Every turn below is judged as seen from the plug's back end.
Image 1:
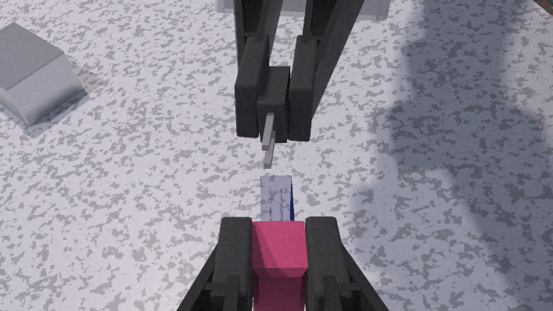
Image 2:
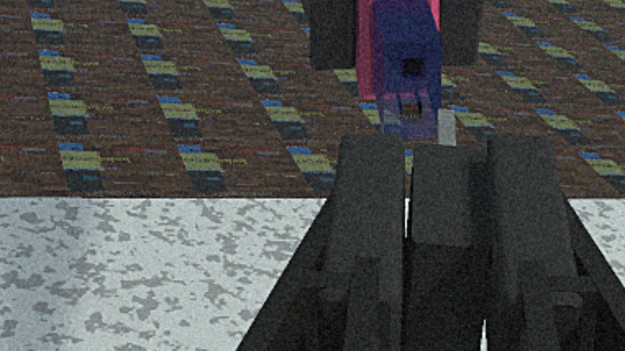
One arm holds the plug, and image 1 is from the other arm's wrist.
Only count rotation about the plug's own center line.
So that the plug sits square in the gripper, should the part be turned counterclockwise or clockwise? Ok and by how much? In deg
4° counterclockwise
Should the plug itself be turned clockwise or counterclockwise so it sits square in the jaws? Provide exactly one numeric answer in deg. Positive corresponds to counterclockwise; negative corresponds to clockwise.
4
